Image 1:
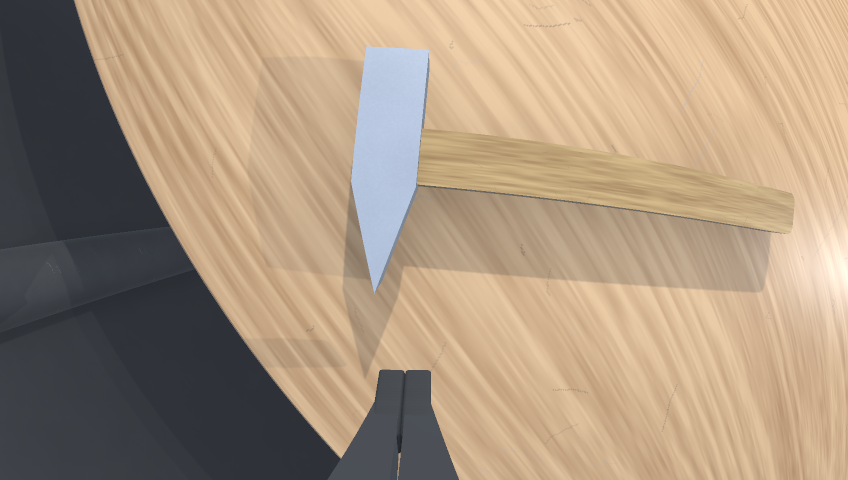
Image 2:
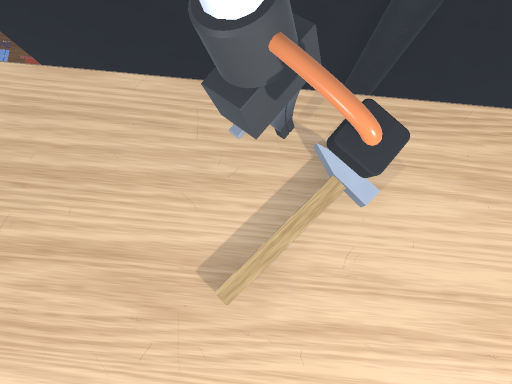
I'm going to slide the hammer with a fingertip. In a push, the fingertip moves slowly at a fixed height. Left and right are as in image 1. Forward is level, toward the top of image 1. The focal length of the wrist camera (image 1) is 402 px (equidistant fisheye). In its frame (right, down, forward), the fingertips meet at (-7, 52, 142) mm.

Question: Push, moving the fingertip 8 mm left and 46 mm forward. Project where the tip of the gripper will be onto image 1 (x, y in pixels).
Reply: (382, 256)

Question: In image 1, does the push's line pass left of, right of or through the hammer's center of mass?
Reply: Left of it

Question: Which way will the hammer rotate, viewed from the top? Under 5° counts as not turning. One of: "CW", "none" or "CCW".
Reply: CW
